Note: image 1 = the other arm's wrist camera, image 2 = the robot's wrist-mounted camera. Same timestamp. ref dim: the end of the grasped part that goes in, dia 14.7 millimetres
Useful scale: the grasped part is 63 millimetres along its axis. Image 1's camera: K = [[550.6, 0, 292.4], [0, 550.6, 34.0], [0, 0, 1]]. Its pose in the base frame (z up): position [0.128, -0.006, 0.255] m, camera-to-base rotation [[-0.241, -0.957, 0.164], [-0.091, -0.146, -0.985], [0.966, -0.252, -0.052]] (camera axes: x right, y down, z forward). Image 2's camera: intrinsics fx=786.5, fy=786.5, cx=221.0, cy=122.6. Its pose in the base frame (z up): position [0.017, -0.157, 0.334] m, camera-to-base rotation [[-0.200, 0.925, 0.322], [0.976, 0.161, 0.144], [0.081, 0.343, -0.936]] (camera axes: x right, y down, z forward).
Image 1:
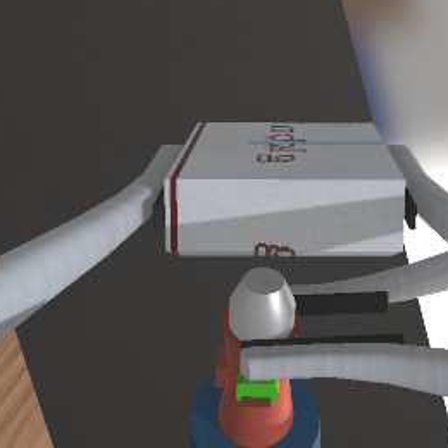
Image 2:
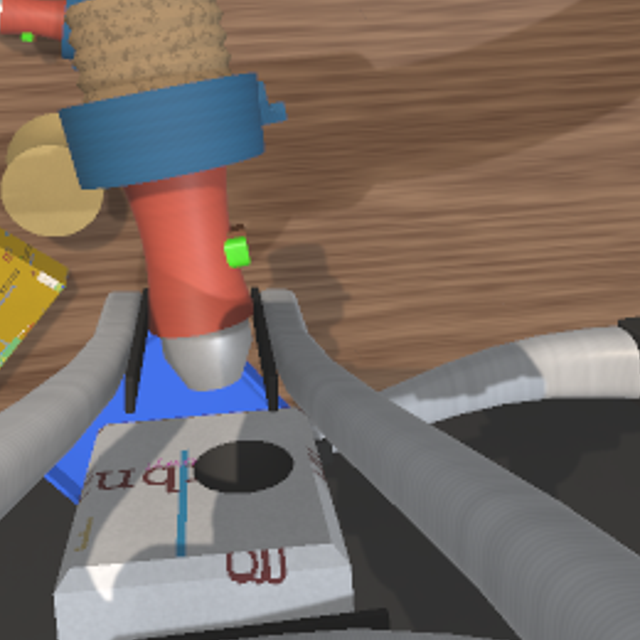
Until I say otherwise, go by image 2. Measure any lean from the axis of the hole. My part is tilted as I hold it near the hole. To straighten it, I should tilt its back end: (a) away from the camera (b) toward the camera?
b
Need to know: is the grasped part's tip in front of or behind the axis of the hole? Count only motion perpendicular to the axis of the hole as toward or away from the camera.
Behind
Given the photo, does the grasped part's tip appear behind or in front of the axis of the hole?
Behind
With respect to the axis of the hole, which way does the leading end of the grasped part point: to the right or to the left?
Right
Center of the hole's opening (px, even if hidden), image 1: (277, 230)
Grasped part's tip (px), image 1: (263, 280)
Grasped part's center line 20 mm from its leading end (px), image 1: (259, 357)
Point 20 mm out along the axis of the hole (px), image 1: (277, 318)
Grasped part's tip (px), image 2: (214, 379)
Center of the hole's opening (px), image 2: (243, 465)
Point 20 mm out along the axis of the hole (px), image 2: (232, 345)
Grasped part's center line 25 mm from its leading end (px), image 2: (185, 229)
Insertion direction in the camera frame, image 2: [0.08, 0.99, 0.09]
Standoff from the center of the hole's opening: 13 mm
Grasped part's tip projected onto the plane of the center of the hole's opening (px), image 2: (221, 457)
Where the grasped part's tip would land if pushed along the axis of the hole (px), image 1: (263, 222)
